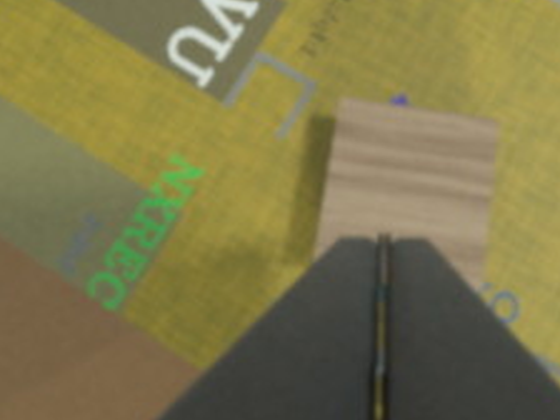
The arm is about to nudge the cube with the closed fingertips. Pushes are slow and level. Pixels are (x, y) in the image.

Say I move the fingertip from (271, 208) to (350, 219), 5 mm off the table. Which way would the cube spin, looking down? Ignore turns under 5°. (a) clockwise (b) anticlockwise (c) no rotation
b
